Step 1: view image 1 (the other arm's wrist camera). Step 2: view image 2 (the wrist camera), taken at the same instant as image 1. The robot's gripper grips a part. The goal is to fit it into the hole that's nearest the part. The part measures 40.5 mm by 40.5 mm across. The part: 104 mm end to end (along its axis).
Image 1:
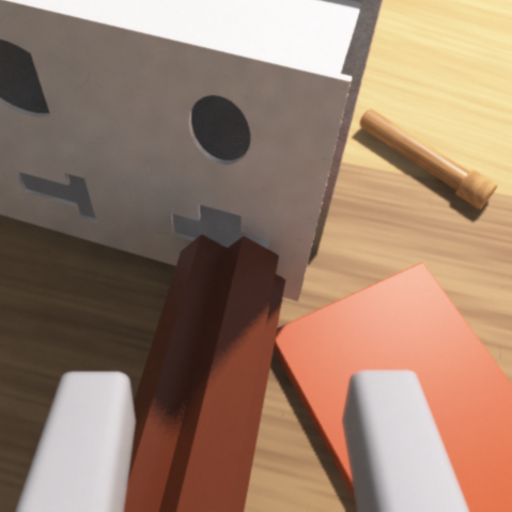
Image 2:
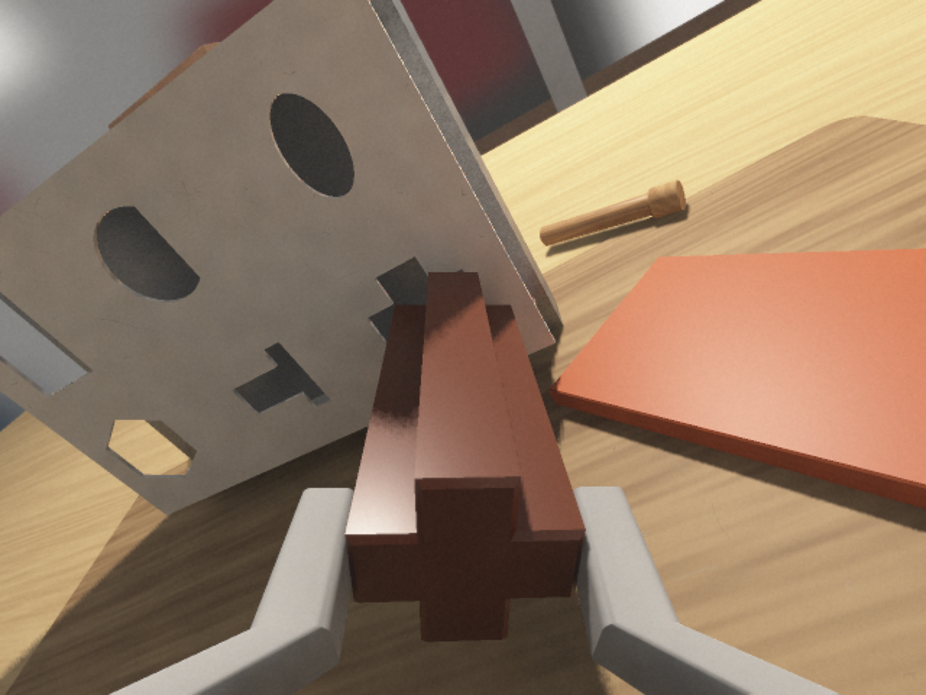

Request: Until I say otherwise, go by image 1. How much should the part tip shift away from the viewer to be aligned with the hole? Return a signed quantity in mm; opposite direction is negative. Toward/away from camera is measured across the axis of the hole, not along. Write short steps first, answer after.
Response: Image 1: tip at [234, 263], hole at [219, 238]
Image 2: tip at [453, 325], hole at [425, 312]
Let g be the gap along the axis, d the offset away from image 1's camera, and s the offset to the right in image 1
s ≈ 9.0 mm
In image 1 it looks 7.3 mm out along the axis: 0.87 g + 0.49 d - 0.01 s = 7.3
In image 2 it looks 10.6 mm across the axis (right is positive): 0.51 d + 0.86 s = 10.6
Solving: g = 5.3 mm, d = 5.6 mm
So: -5.6
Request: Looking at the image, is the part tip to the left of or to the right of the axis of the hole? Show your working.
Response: Tip at [234, 263], hole at [219, 238]
Gap along the axis ≈ 5.3 mm
Pushed straight in, it lands at [237, 252]
Its miss has a component of 22.2 px to the right
Scale that way ≈ 2.47 px/mm
Offset = 22.2 / 2.47 = 9.0 mm
So: Right
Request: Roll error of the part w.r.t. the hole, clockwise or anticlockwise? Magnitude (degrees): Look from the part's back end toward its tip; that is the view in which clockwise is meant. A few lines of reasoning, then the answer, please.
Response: Across its tip, its midline runs from [194, 241] to [272, 283]
Matched to the hole, that would run from [188, 254] to [280, 272]
So it's rolled about 30° clockwise
So: 30° clockwise
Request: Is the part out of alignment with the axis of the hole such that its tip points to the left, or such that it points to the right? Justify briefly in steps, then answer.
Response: Tip at [234, 263]
50 mm back along its center line: [205, 379]
If it were straight, that would be at [192, 379]
The difference has a component of 12.2 px to the right
At about 2.8 px/mm, that's 12.2 / 2.8 = 4.4 mm
Its back end leans asin(4.4 / 50) = 5° that way, so its tip points to the left
So: Left
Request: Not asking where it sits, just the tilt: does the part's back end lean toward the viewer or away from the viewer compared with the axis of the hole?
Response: Toward
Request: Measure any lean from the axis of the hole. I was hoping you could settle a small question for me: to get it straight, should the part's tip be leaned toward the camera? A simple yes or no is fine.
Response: Yes
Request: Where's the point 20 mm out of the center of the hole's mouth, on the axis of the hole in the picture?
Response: [203, 280]
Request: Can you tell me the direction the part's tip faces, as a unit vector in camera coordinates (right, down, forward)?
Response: [0.20, -0.76, 0.62]
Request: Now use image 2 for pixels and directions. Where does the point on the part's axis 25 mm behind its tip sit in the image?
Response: [454, 358]
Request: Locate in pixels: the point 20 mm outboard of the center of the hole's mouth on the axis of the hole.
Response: [420, 341]
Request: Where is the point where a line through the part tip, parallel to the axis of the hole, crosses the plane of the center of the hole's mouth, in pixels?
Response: [453, 318]
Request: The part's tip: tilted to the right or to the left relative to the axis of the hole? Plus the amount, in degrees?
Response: 2° left
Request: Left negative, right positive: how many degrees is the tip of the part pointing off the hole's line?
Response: -2°
